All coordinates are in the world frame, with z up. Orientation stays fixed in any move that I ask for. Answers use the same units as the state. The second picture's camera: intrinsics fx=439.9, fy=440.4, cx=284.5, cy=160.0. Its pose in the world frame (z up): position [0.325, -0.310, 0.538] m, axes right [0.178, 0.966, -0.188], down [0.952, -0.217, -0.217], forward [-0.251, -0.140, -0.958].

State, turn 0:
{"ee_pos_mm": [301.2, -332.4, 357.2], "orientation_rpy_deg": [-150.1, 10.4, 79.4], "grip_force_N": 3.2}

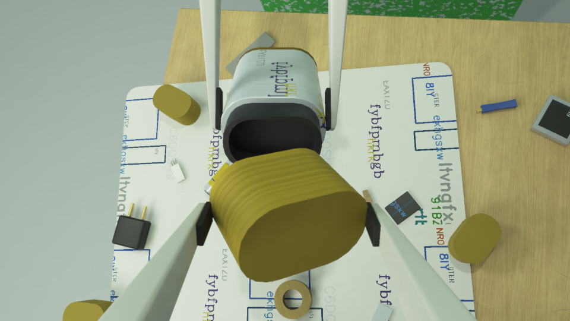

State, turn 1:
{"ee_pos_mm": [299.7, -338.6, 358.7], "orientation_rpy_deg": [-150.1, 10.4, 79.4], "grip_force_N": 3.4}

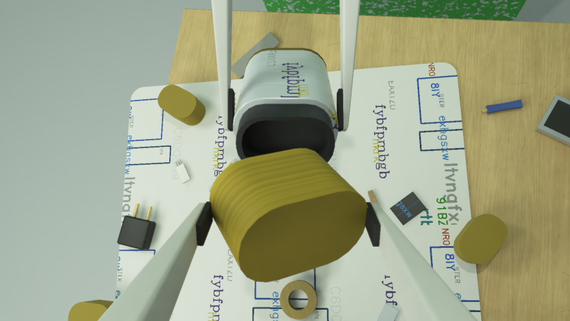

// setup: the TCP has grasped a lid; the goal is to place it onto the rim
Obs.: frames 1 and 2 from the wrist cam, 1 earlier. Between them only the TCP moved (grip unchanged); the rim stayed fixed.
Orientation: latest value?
[-150.1, 10.4, 79.4]

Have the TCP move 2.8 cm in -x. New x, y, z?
[271.7, -338.6, 358.7]

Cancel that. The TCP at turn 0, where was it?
[301.2, -332.4, 357.2]
